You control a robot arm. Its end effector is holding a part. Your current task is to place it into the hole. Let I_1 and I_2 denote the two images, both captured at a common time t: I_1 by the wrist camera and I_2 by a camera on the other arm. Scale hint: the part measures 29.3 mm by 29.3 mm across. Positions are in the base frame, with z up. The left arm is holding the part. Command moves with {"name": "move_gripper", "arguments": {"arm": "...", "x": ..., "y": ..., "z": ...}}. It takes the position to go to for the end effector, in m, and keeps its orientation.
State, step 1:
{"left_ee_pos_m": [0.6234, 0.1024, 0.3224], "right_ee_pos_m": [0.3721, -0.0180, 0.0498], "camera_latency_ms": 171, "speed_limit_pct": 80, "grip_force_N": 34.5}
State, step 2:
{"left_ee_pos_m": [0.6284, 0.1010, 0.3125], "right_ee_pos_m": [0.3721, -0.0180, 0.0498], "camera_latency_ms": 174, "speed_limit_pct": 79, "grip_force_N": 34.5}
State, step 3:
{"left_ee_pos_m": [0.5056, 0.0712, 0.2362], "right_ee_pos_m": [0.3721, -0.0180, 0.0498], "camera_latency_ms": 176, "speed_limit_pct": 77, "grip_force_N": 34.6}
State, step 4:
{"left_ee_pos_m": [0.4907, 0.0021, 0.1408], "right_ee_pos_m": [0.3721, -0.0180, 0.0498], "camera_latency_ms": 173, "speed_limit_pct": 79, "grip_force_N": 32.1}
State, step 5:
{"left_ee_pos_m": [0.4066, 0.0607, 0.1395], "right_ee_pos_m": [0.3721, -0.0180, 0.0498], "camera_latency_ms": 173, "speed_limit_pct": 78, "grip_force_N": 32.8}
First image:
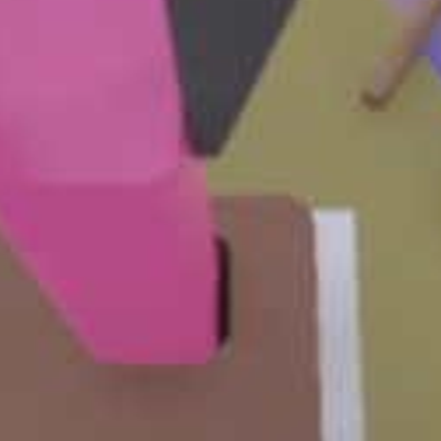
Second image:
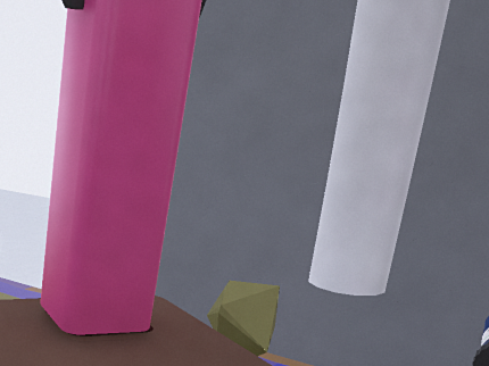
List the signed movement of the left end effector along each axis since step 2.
[-0.2218, -0.0403, -0.1730]
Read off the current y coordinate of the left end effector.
0.0607
